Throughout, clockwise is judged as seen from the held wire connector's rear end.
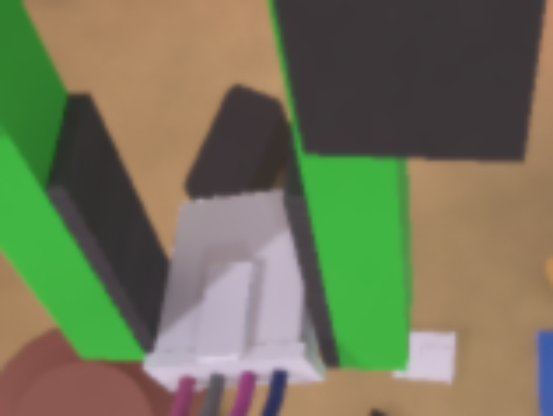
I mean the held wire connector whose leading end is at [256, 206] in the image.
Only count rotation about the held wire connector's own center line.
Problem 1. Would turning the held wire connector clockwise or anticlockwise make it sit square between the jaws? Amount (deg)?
clockwise, 15°
